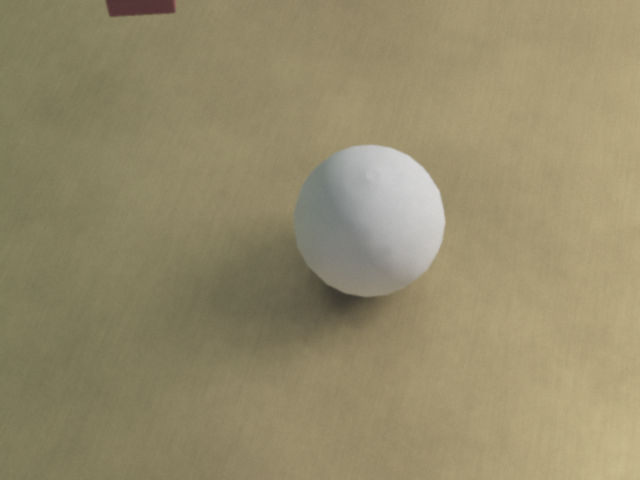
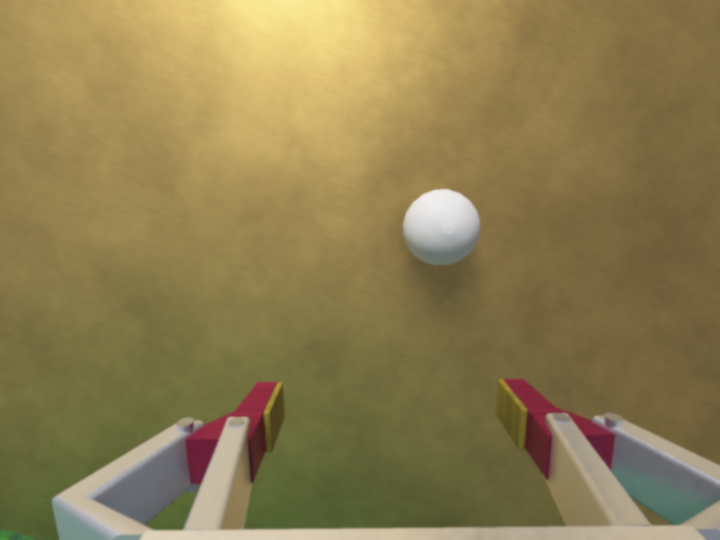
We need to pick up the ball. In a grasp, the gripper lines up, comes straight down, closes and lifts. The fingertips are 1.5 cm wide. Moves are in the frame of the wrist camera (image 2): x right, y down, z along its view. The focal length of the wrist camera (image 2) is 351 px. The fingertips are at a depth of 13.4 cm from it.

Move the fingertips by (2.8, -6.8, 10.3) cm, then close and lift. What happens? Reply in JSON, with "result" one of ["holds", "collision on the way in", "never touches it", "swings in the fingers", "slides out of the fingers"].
{"result": "holds"}
